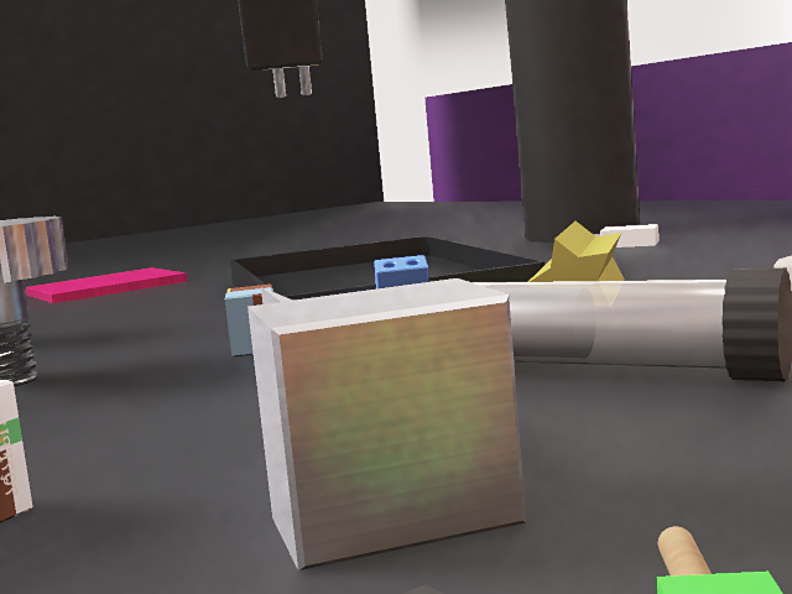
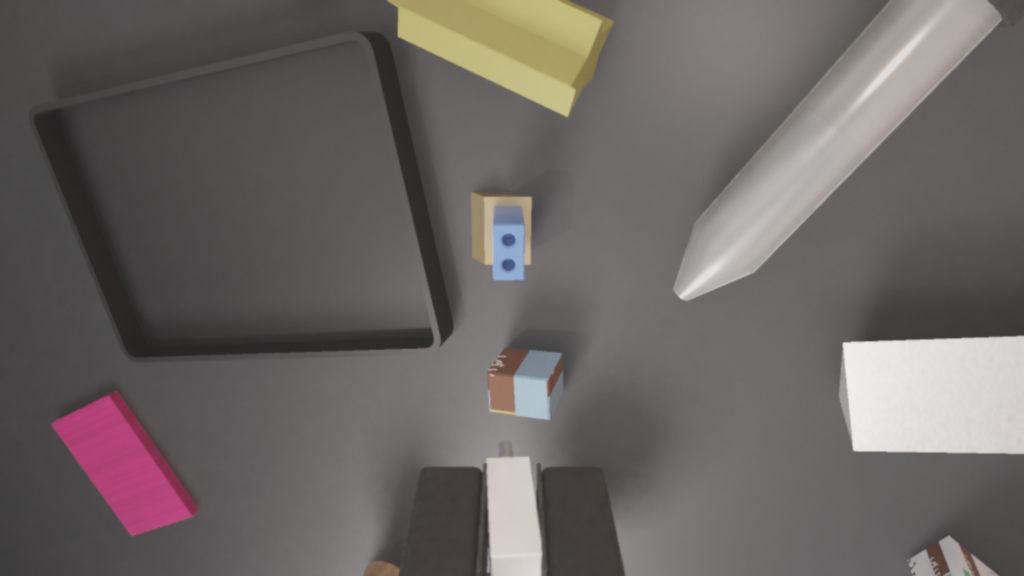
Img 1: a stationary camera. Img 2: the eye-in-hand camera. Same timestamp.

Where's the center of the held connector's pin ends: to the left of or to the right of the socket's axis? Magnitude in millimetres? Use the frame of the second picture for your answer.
2.7 mm left

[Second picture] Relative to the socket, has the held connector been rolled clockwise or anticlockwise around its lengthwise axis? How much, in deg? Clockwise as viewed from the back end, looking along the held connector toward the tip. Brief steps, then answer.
Across its tip, its midline runs from (498, 460) to (511, 460)
Matched to the socket, that would run from (498, 460) to (511, 460)
So it's rolled about 0°
Final answer: 0°

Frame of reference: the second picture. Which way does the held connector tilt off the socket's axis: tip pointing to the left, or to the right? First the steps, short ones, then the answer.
Tip at (505, 460)
30 mm back along its center line: (513, 559)
If it were straight, that would be at (507, 559)
The difference has a component of 6.6 px to the right
At about 5.28 px/mm, that's 6.6 / 5.28 = 1.2 mm
Its back end leans asin(1.2 / 30) = 2° that way, so its tip points to the left
Final answer: left

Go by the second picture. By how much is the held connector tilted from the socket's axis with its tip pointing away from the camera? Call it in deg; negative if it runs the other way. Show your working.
If it were straight, the held connector would be seen about 37° from end-on
It's seen about 37° from end-on
Its back end leans 37 - 37 = 0°
Final answer: 0

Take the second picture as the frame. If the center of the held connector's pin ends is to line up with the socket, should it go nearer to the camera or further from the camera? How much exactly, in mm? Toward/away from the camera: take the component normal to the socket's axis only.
29.8 mm nearer

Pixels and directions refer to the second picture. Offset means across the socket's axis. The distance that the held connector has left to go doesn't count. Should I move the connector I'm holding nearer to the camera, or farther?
I should move it nearer.
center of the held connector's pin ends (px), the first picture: (293, 94)
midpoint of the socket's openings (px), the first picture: (400, 263)
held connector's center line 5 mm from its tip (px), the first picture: (292, 79)
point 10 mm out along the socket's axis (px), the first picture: (399, 236)
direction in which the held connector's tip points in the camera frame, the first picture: [0.06, 0.86, 0.51]
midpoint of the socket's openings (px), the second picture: (508, 253)
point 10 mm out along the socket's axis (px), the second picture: (509, 264)
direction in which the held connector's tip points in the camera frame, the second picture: [-0.06, -0.38, 0.92]
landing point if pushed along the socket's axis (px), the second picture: (503, 341)
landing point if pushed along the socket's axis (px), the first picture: (313, 269)

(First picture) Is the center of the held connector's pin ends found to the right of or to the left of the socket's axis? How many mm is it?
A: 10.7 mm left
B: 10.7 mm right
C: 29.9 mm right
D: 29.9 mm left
D

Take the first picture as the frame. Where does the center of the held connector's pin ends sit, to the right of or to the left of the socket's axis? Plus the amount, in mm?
29.9 mm left

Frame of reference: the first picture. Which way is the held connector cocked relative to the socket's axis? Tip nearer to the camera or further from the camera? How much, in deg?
2° further
